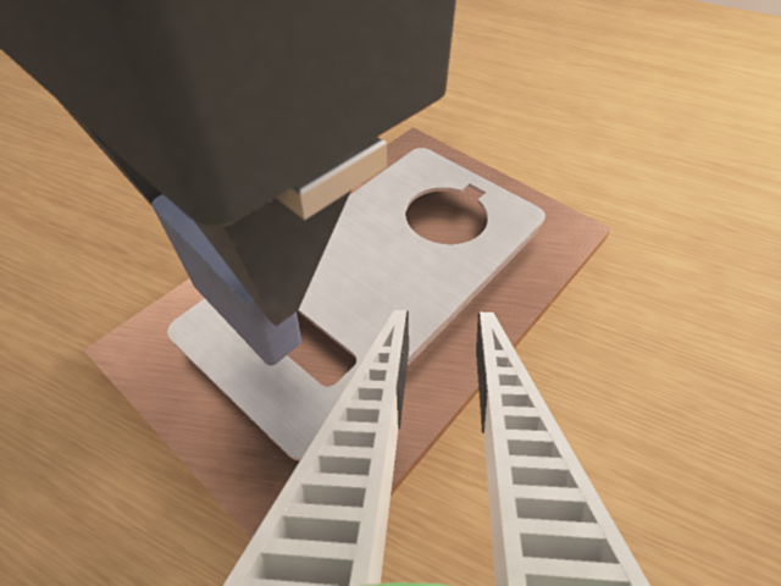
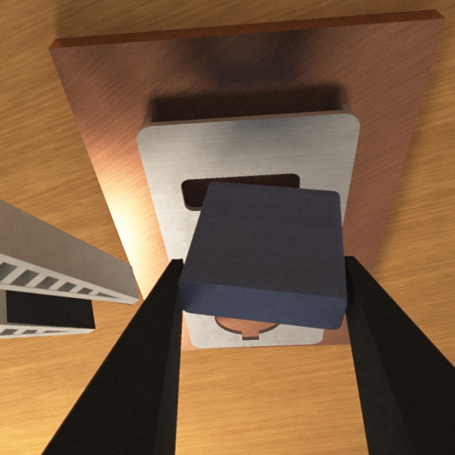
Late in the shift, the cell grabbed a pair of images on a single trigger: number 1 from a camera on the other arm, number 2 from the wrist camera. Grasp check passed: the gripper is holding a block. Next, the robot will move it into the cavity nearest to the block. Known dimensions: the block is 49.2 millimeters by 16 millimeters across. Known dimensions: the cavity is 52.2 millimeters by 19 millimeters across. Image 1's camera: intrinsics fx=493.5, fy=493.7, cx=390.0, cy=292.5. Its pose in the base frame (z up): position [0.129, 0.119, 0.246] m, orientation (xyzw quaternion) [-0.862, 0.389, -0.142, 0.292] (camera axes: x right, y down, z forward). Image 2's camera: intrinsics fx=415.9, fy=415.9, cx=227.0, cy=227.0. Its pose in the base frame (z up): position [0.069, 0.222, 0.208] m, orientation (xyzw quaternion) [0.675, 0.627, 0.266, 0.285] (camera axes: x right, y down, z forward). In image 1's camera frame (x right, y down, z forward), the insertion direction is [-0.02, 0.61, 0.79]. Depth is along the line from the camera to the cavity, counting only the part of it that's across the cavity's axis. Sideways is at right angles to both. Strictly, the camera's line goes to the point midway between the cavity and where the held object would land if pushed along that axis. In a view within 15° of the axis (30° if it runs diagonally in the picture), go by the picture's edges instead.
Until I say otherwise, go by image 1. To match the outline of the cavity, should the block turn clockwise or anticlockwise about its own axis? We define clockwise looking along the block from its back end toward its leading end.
anticlockwise

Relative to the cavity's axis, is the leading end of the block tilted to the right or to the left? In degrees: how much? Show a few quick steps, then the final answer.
Leading end at (246, 311)
20 mm back along its center line: (236, 285)
If it were straight, that would be at (234, 278)
The difference has a component of 0.6 px to the right
At about 2.96 px/mm, that's 0.6 / 2.96 = 0.2 mm
Its back end leans asin(0.2 / 20) = 1° that way, so its leading end points to the left
Final answer: left, 1°

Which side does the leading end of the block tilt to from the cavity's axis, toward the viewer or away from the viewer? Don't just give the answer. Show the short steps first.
If it were straight, the block would be seen about 38° from end-on
It's seen about 29° from end-on
Its back end leans 38 - 29 = 9° toward the viewer, so its leading end points away from the viewer
Final answer: away

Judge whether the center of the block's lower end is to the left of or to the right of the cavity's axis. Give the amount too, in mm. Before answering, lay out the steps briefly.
Leading end at (246, 311), cavity at (301, 338)
Gap along the axis ≈ 22.1 mm
Pushed straight in, it lands at (257, 342)
Its miss has a component of 42.9 px to the left
Scale that way ≈ 2.44 px/mm
Offset = 42.9 / 2.44 = 17.6 mm
Final answer: left, 17.6 mm
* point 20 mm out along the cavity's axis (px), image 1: (294, 310)
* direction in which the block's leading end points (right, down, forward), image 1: [-0.09, 0.49, 0.87]
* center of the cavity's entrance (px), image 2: (240, 193)
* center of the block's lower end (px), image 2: (272, 202)
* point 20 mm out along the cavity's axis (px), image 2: (242, 225)
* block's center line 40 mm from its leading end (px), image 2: (262, 282)
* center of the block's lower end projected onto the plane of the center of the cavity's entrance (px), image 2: (268, 167)

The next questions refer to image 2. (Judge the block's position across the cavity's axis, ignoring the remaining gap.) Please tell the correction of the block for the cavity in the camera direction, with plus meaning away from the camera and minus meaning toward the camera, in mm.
+13.2 mm
